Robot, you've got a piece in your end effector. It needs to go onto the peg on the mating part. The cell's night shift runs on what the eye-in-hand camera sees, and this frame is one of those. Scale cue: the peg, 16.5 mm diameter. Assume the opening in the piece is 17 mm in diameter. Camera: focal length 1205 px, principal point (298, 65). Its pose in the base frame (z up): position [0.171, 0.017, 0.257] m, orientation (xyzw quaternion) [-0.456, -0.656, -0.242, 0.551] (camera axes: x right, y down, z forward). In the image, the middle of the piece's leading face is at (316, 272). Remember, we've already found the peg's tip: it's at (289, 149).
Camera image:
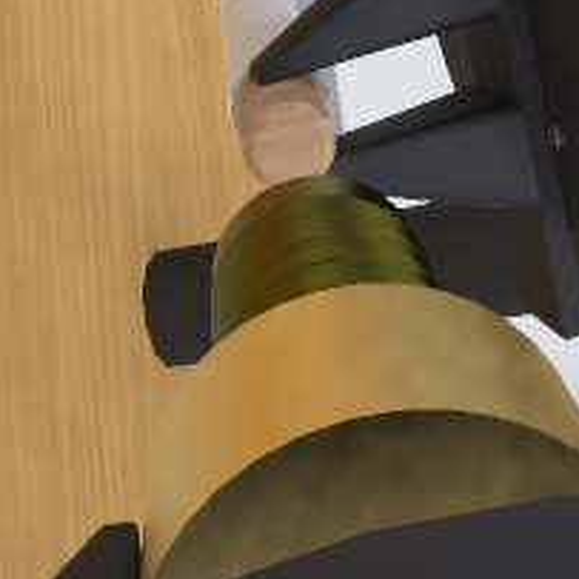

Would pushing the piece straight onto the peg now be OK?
Yes. It's lined up and straight, so slide it straight on.

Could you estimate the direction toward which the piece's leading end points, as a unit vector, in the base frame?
[-0.71, 0.64, -0.30]

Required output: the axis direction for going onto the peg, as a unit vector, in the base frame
[-0.71, 0.64, -0.30]

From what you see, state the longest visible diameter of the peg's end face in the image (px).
72 px

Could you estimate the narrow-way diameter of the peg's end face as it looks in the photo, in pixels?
68 px

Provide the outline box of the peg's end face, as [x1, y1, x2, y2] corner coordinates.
[253, 115, 325, 183]

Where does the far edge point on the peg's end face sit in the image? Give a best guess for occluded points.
(297, 182)

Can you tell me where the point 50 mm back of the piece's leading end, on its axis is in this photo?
(371, 500)

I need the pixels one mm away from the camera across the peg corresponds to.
5.5

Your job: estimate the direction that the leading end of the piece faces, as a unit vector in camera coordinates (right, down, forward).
[-0.09, -0.26, 0.96]

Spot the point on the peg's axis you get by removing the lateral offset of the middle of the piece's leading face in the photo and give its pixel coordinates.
(318, 272)

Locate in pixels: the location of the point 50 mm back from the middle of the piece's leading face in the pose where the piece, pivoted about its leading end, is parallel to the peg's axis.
(369, 500)
